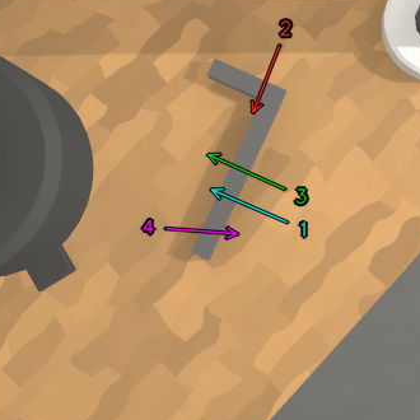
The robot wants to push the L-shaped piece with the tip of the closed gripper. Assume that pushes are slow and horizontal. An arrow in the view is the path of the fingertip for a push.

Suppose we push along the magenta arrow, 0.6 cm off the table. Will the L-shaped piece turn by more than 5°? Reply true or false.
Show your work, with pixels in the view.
The push goes from (165, 228) to (237, 233).
In the view, it goes mostly right.
The center of mass is at (239, 148).
The push's line passes below the center of mass.
Pushing right, below the center of mass, turns it counterclockwise.
Answer: true
